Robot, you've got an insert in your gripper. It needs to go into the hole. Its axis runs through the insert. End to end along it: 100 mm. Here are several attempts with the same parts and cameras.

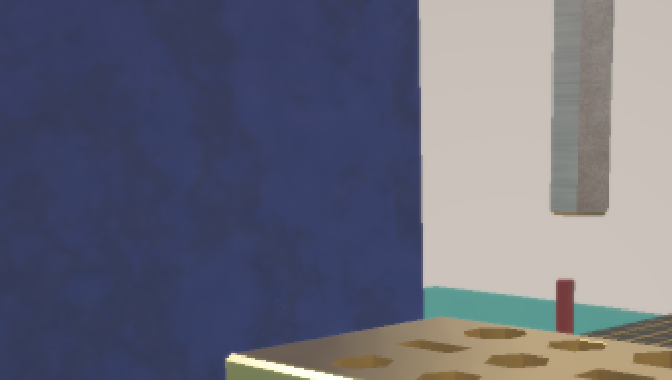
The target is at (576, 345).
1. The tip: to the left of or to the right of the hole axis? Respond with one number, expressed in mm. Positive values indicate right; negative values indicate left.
0.1

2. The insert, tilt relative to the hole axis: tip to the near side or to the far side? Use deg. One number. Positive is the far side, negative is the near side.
0
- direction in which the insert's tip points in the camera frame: [-0.01, 0.98, 0.22]

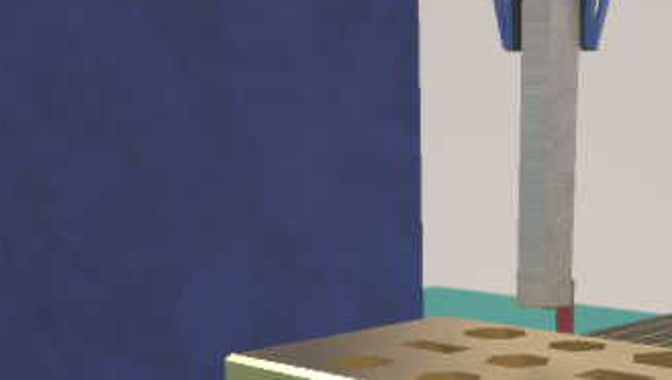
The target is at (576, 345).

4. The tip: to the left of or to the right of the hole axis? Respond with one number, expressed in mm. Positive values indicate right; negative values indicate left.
-9.7

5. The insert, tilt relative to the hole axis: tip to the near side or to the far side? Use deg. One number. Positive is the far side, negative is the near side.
-1
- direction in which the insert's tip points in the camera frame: [-0.02, 0.98, 0.20]

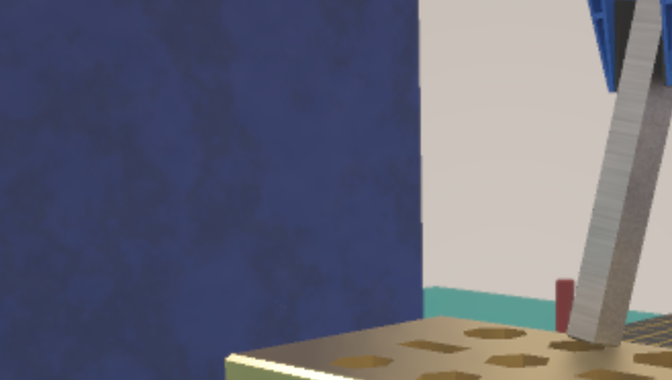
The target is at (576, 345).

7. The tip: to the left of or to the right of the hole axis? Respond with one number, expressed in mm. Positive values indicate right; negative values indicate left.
4.6
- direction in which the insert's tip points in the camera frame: [-0.19, 0.96, 0.22]

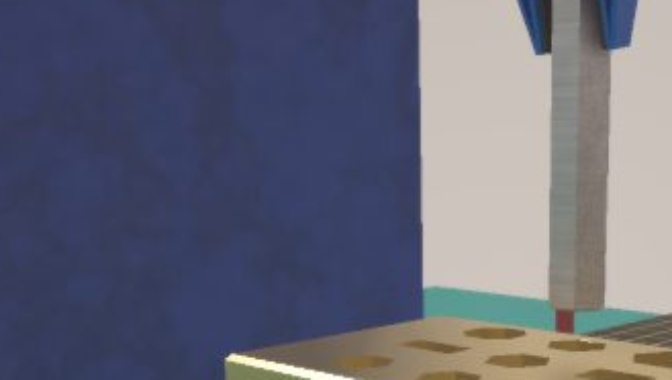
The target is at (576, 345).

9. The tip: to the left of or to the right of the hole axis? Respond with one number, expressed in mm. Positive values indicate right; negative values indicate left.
-0.2

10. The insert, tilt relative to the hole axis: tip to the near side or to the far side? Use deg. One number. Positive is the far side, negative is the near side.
0
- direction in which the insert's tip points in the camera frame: [0.00, 0.98, 0.22]

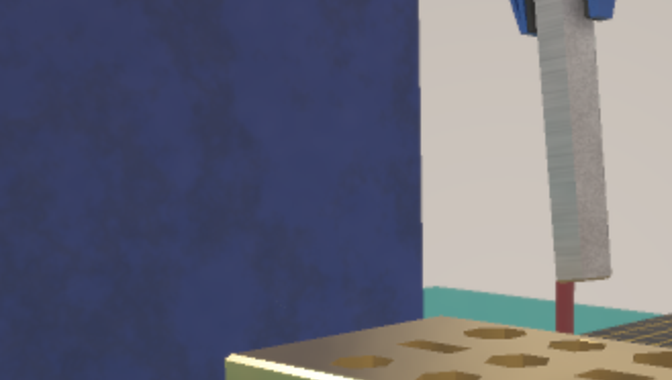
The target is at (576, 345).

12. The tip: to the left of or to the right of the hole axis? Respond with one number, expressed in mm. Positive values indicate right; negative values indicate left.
1.8

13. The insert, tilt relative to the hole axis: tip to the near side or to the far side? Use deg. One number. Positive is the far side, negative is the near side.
-4
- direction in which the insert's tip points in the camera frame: [0.08, 0.99, 0.13]

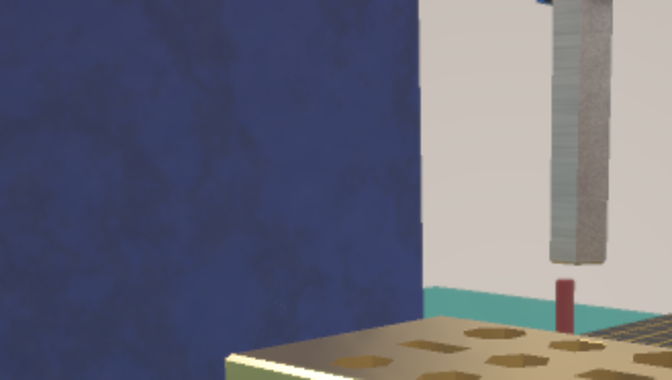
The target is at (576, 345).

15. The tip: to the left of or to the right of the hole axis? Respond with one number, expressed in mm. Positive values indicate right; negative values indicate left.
0.0

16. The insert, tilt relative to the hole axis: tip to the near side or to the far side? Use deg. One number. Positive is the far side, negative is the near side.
0
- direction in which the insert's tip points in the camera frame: [0.00, 0.98, 0.21]

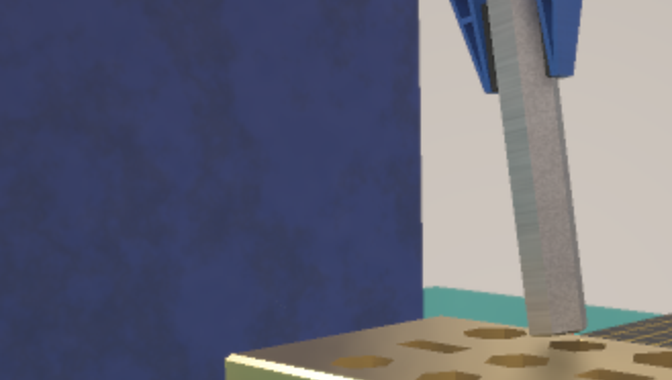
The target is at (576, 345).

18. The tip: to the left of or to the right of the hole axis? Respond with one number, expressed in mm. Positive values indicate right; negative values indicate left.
-5.2

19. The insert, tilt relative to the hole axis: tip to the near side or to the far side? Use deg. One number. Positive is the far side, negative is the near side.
-5
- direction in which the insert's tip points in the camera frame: [0.13, 0.99, 0.11]

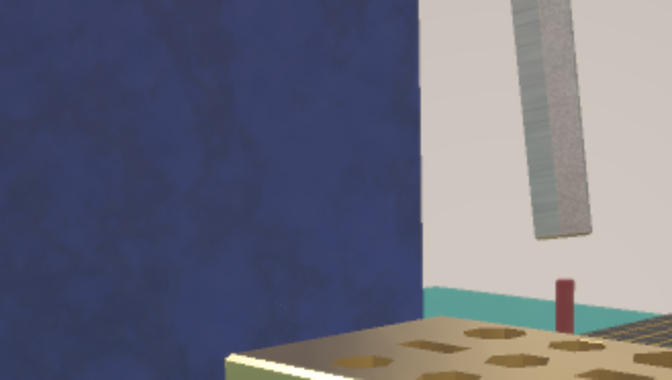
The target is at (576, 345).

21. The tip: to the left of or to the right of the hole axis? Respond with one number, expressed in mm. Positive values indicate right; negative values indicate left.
-4.1

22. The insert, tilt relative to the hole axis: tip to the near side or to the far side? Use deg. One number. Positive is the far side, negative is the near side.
-5
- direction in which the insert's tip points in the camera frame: [0.11, 0.99, 0.12]
